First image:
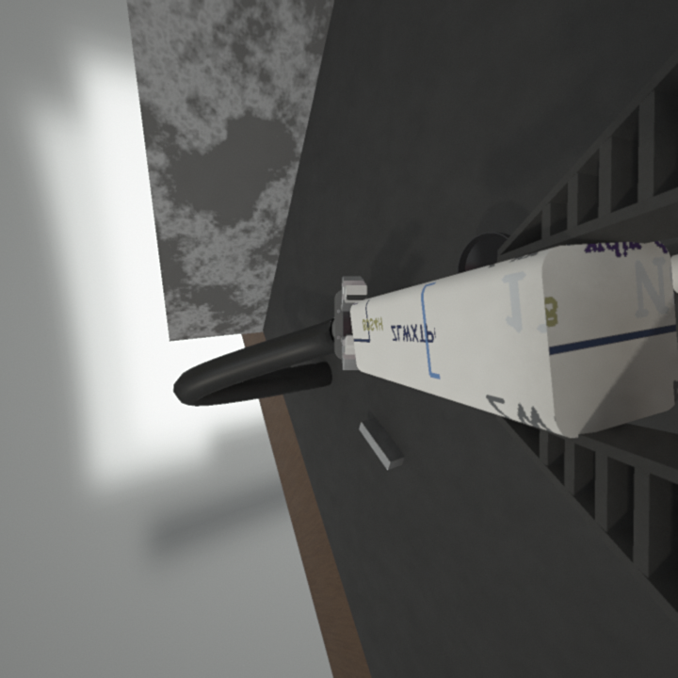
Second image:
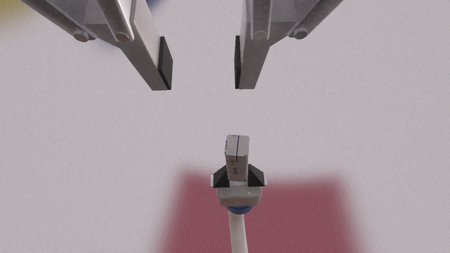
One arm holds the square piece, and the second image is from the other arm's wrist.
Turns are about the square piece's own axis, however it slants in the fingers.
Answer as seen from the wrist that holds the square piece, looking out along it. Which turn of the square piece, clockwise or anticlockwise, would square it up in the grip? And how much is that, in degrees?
7° clockwise
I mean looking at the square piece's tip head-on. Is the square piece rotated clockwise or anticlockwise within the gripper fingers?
clockwise
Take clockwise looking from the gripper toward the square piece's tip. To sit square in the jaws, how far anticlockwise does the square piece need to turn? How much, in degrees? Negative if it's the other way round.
-7
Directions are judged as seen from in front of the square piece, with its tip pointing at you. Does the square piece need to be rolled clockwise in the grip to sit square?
no
